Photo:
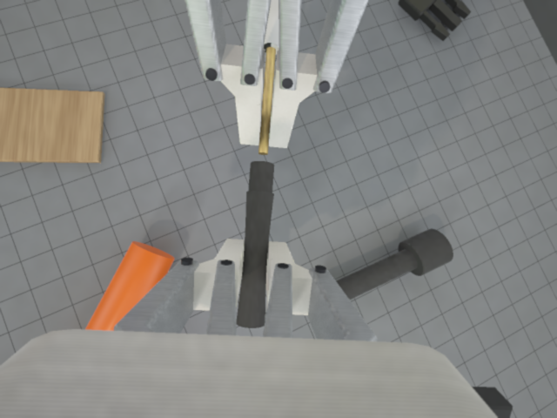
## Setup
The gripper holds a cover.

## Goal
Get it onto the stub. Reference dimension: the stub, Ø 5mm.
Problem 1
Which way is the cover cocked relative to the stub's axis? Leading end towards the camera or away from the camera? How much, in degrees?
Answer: 0°
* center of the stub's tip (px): (263, 153)
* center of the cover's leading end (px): (262, 163)
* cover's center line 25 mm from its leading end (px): (258, 211)
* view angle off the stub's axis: 74°
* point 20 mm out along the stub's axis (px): (260, 192)
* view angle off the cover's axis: 77°
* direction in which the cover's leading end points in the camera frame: [0.07, -0.99, 0.10]
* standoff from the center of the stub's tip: 4.8 mm
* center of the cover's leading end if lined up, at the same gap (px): (262, 162)
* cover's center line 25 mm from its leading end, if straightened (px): (258, 211)
